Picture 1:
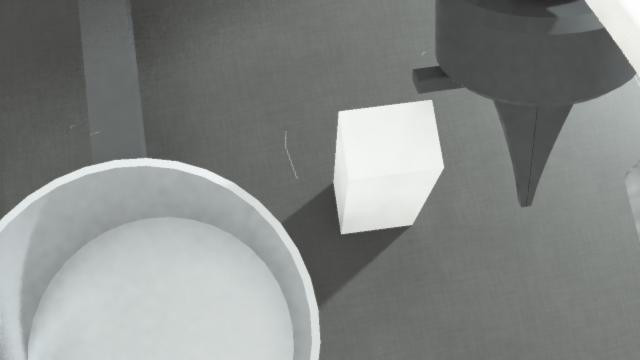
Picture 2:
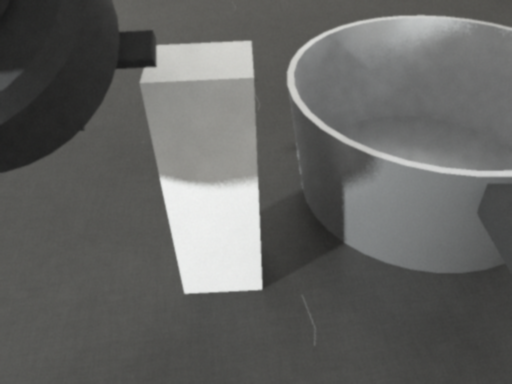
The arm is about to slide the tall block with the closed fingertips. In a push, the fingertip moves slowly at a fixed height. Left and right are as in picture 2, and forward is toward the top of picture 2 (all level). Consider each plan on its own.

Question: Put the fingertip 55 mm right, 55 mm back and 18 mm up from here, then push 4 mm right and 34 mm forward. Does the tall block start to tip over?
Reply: Yes

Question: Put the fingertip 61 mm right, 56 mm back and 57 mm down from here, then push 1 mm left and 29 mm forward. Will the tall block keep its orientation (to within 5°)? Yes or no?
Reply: Yes

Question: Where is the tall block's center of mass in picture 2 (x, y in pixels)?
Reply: [213, 183]

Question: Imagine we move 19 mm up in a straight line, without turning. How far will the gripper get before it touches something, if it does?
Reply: All the way

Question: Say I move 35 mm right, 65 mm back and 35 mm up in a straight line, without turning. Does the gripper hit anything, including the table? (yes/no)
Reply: no
